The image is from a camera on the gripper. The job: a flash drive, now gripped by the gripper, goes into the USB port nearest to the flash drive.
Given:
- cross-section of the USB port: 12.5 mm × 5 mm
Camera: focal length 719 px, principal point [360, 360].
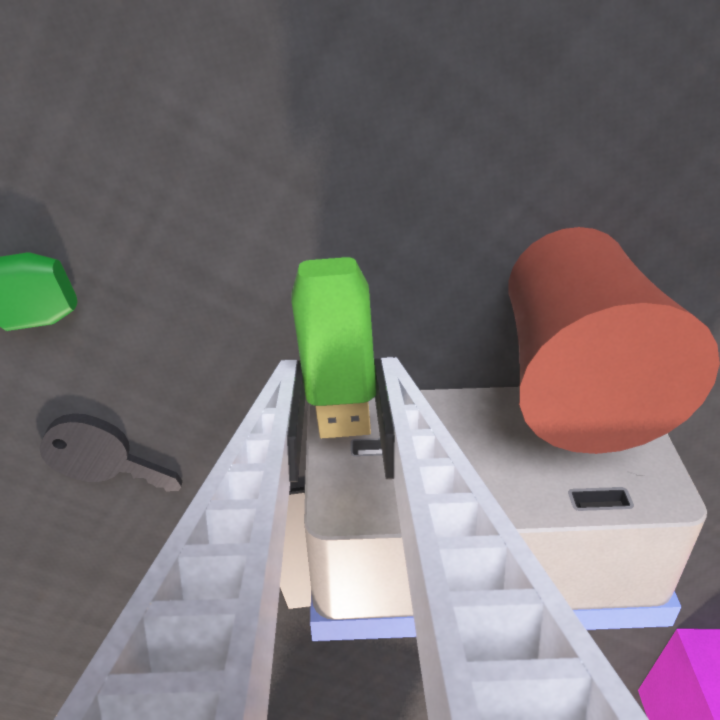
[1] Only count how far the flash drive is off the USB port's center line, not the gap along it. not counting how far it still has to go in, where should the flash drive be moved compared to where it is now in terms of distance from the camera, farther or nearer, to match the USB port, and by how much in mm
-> farther, 5 mm
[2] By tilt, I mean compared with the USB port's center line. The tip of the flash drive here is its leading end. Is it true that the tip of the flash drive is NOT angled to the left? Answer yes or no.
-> yes
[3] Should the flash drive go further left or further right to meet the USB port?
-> right
